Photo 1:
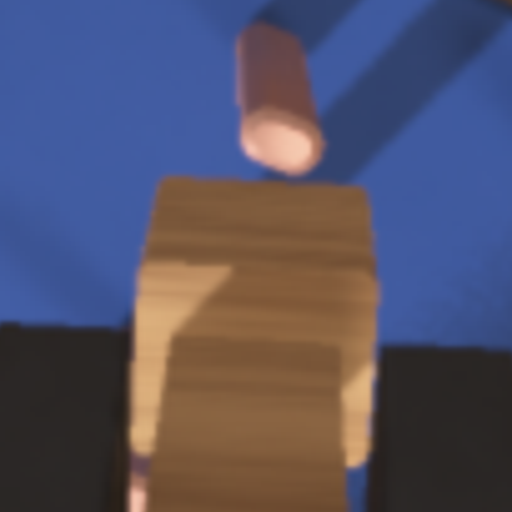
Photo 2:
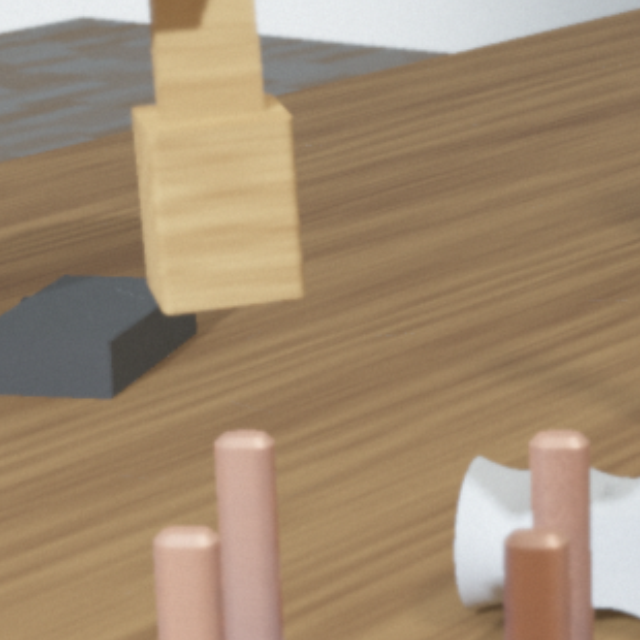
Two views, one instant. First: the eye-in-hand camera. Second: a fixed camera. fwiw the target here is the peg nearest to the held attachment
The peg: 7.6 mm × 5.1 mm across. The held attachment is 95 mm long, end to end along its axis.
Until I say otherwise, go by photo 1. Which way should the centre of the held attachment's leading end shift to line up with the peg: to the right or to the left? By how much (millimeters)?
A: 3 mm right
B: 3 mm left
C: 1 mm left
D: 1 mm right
A

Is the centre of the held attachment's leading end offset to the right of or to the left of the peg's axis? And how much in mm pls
3 mm left
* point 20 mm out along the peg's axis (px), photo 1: (289, 200)
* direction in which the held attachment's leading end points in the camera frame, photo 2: [0.04, 0.95, 0.31]
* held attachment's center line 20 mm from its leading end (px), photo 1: (254, 354)

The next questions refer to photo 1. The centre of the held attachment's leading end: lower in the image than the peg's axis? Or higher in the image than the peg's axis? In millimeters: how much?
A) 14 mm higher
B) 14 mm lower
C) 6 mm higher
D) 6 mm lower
D

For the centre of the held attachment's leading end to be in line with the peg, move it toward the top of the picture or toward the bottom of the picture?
up

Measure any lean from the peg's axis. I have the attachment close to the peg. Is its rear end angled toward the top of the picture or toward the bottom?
Bottom

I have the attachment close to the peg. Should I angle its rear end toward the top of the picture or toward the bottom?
Top
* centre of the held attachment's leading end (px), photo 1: (259, 266)

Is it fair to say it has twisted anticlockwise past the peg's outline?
Yes

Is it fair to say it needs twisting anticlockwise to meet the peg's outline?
No
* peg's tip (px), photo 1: (282, 143)
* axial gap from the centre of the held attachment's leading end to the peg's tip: 20 mm
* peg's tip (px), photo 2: (244, 434)
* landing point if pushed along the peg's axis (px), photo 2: (234, 448)
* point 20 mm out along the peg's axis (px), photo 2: (236, 280)
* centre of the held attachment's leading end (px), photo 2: (225, 291)

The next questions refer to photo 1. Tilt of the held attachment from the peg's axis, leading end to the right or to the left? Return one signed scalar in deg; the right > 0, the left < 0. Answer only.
2

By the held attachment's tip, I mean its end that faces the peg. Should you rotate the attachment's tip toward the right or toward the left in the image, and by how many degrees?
Toward the left, 2°
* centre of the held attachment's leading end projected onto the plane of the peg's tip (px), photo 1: (254, 203)
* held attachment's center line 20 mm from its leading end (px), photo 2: (212, 131)

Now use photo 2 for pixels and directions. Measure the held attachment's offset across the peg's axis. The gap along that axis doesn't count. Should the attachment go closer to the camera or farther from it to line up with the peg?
Farther

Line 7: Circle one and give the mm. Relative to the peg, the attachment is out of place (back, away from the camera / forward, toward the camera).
Forward, toward the camera, 6 mm

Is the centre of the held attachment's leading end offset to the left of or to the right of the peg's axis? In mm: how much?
1 mm left
